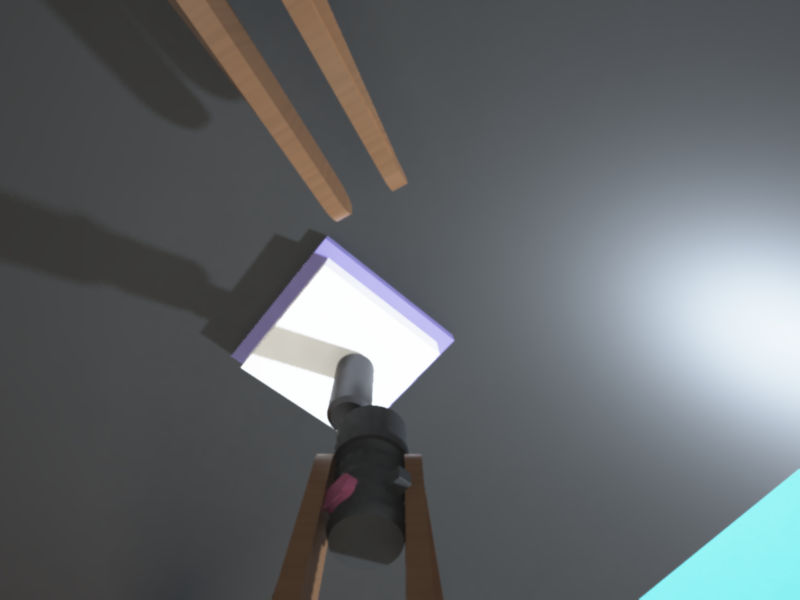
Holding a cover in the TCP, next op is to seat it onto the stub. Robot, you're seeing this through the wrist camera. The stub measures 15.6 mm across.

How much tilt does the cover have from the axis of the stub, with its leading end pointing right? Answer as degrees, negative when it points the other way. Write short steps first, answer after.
Leading end at (372, 433)
30 mm back along its center line: (367, 510)
If it were straight, that would be at (369, 511)
The difference has a component of 1.1 px left
At about 3.98 px/mm, that's 1.1 / 3.98 = 0.3 mm
Its tail end leans asin(0.3 / 30) = 1° that way, so its leading end points right
Answer: 1

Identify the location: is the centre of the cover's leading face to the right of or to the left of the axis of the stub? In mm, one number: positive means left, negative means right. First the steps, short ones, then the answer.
Leading end at (372, 433), stub at (348, 417)
Gap along the axis ≈ 10.3 mm
Pushed straight on, it lands at (373, 414)
Its miss has a component of 24.2 px right
Scale that way ≈ 2.95 px/mm
Offset = 24.2 / 2.95 = 8.2 mm
Answer: -8.2

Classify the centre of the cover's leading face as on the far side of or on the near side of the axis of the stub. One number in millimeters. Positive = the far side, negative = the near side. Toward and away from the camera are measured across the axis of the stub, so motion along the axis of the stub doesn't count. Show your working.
Leading end at (372, 433), stub at (348, 417)
Gap along the axis ≈ 10.3 mm
Pushed straight on, it lands at (373, 414)
Its miss has a component of 5.0 px to the near side
Scale that way ≈ 2.47 px/mm
Offset = 5.0 / 2.47 = 2.0 mm
Answer: -2.0

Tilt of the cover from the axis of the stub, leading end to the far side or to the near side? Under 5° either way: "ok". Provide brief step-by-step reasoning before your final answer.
If it were straight, the cover would be seen about 38° from end-on
It's seen about 38° from end-on
Its tail end leans 38 - 38 = 0°
Answer: ok
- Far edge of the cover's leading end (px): (369, 461)
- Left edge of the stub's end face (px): (330, 416)
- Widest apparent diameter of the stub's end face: 37 px
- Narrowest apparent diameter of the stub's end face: 31 px
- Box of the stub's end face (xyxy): [330, 401, 367, 432]
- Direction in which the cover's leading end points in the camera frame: [-0.02, -0.35, 0.94]
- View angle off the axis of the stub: 36°
